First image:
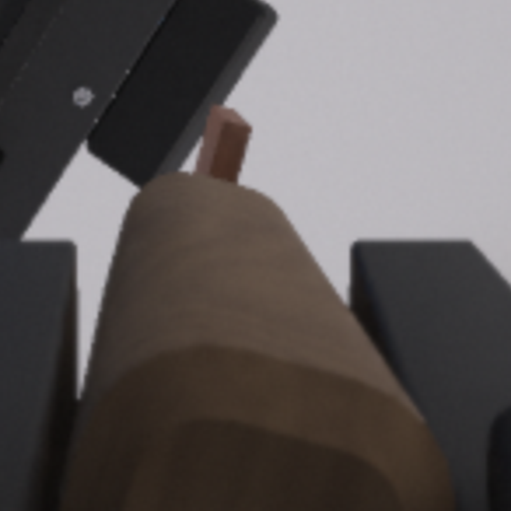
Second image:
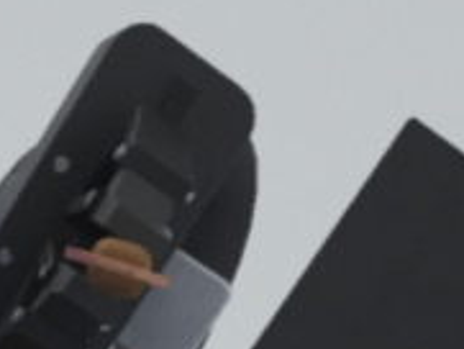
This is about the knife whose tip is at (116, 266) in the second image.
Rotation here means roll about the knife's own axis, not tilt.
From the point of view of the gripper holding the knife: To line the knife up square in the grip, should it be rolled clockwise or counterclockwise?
counterclockwise
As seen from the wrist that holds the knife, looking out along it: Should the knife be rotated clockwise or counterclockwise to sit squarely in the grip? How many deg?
counterclockwise, 15°
